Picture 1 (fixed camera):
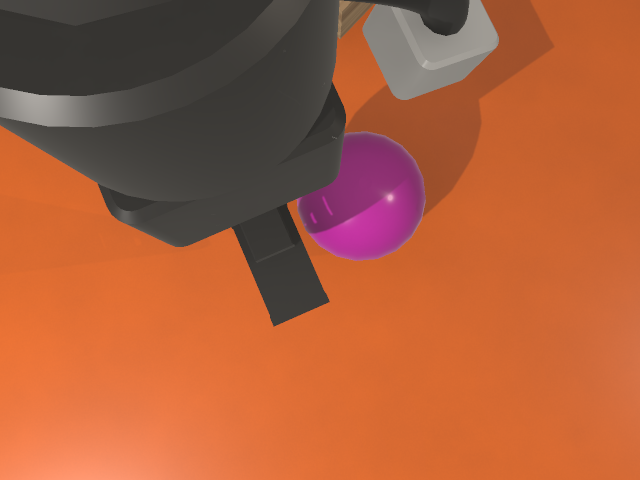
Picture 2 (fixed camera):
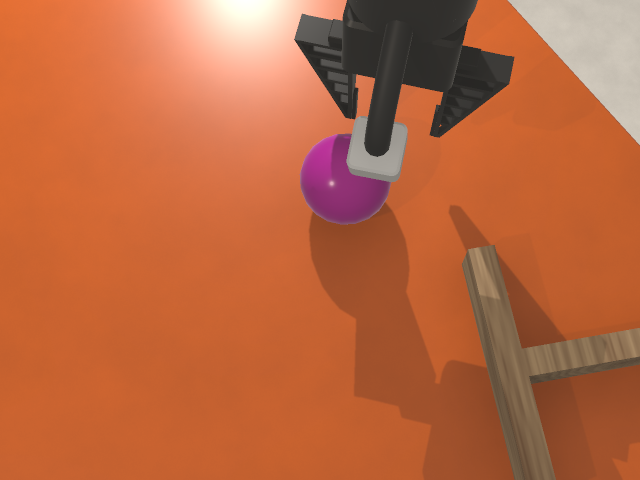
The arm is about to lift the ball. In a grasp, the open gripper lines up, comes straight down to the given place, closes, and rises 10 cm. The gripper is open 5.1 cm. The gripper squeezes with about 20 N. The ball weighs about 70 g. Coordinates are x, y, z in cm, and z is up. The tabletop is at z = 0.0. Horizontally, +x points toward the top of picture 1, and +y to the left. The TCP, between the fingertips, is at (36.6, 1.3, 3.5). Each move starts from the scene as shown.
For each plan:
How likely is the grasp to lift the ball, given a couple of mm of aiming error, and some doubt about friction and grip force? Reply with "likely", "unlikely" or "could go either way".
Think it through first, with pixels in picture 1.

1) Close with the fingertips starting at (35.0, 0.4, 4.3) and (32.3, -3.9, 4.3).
Open fingertips: (270, 220) and (367, 281)
Their height above the table: 4.3 cm
Way in: clear.
Between the pads: nothing. They close 0.4 cm to the side of it.
Answer: unlikely

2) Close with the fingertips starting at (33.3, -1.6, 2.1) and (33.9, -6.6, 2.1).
Open fingertips: (315, 263) and (420, 251)
Their height above the table: 2.1 cm
Way in: clear.
The fingers overlap it by 2.5 cm from their tips.
They meet a corner or a slope.
That's too steep for friction to hold.
Answer: unlikely
